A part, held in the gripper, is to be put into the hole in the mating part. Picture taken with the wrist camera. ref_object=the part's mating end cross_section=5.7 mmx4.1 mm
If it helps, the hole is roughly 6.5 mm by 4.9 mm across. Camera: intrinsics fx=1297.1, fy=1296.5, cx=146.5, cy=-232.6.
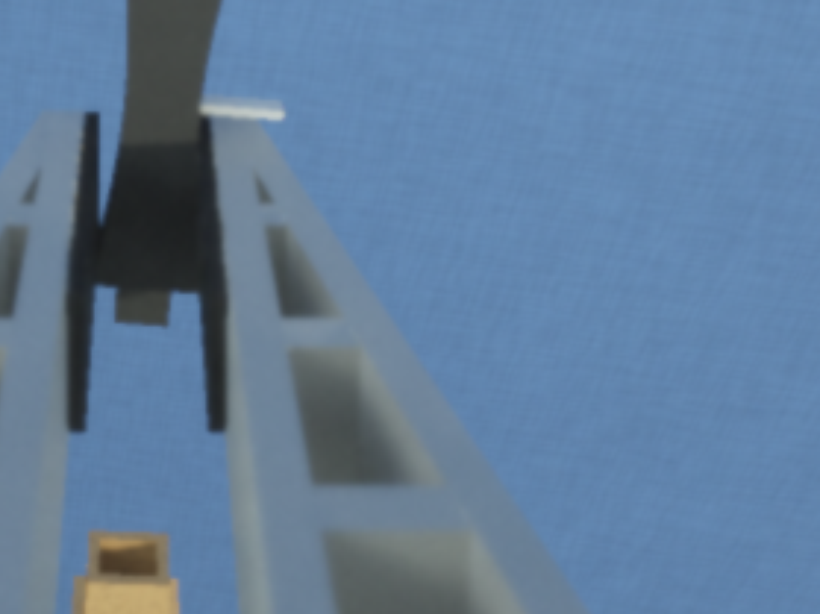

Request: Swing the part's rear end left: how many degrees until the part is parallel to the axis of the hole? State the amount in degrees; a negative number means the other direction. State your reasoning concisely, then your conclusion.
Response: Leading end at [140, 314]
30 mm back along its center line: [167, 46]
If it were straight, that would be at [154, 47]
The difference has a component of 12.4 px right
At about 9.84 px/mm, that's 12.4 / 9.84 = 1.3 mm
Its rear end leans asin(1.3 / 30) = 2° that way, so its leading end points left
So: 2
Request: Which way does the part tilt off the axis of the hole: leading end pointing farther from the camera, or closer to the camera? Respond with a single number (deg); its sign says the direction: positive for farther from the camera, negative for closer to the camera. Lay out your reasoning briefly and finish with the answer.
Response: If it were straight, the part would be seen about 56° from end-on
It's seen about 57° from end-on
Its rear end leans 57 - 56 = 1° farther from the camera, so its leading end points closer to the camera
So: -1
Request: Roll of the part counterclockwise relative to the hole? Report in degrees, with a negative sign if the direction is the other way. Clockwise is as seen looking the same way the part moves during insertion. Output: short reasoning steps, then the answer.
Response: Across its leading end, its midline runs from [114, 312] to [167, 316]
Matched to the hole, that would run from [114, 312] to [167, 316]
So it's rolled about 0°
So: 0
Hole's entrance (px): [128, 557]
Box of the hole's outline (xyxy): [98, 539, 158, 576]
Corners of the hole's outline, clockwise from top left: [99, 539], [157, 541], [158, 576], [98, 574]
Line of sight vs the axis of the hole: 48°
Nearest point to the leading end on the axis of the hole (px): [141, 315]
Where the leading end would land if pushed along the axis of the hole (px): [128, 555]
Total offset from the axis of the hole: 0.3 mm
